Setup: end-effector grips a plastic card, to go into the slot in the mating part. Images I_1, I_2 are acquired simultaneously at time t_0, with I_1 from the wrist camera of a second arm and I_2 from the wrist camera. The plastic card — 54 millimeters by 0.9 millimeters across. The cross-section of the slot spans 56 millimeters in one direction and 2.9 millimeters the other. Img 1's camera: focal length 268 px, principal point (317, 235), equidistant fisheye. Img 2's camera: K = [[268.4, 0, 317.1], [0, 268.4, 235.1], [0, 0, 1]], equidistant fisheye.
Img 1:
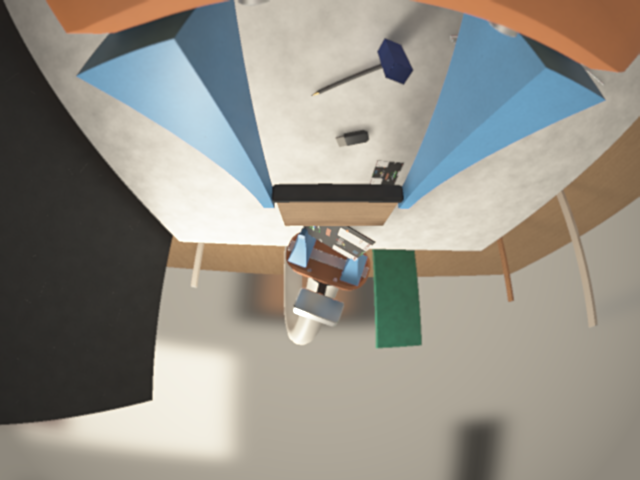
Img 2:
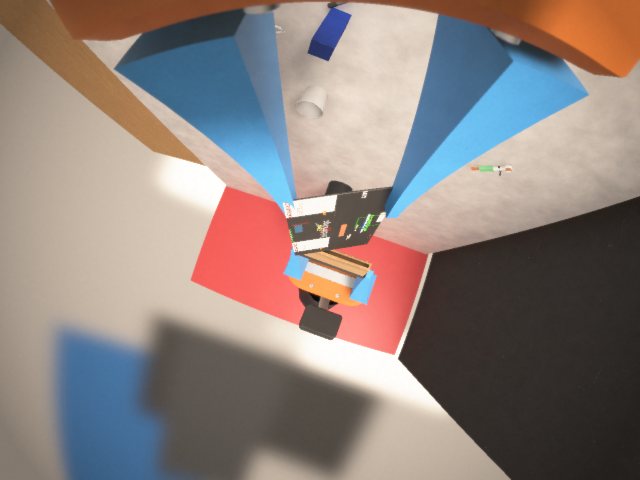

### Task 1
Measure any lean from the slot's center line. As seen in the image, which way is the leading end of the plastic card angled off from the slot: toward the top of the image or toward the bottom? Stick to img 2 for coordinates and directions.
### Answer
bottom
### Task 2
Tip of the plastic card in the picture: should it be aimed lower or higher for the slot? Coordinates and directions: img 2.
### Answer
higher
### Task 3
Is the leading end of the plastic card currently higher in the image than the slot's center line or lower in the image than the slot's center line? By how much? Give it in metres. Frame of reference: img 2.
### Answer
higher, 0.0025 m
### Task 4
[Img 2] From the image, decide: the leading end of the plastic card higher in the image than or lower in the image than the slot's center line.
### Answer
higher
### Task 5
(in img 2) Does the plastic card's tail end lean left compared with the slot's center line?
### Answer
no
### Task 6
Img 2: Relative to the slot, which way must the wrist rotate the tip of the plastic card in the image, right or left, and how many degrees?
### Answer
Right, 2.7 degrees
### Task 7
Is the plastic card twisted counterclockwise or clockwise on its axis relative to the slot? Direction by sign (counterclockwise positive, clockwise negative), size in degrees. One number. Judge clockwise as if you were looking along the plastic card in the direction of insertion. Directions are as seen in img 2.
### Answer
30.5
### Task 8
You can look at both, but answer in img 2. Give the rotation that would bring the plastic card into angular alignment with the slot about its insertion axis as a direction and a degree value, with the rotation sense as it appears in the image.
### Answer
clockwise 30.5 deg
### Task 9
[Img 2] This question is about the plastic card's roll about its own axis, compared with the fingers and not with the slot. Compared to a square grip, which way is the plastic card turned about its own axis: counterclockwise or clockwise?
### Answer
counterclockwise
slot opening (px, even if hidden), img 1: (334, 221)
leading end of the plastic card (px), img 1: (337, 220)
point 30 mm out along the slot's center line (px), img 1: (331, 236)
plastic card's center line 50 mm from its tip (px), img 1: (332, 237)
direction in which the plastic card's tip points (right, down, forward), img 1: [0.01, -0.22, -0.98]
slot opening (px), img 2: (333, 253)
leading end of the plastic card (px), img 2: (331, 249)
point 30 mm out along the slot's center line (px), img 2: (334, 244)
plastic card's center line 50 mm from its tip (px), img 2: (337, 223)
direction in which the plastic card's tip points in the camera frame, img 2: [-0.02, 0.33, 0.94]
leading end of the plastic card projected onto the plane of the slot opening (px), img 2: (331, 250)
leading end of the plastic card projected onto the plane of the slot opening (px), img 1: (337, 218)
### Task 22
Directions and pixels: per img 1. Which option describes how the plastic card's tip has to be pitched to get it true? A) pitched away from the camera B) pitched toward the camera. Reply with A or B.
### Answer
A
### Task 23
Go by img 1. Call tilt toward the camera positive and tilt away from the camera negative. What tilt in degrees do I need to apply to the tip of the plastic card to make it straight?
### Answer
-4.7°
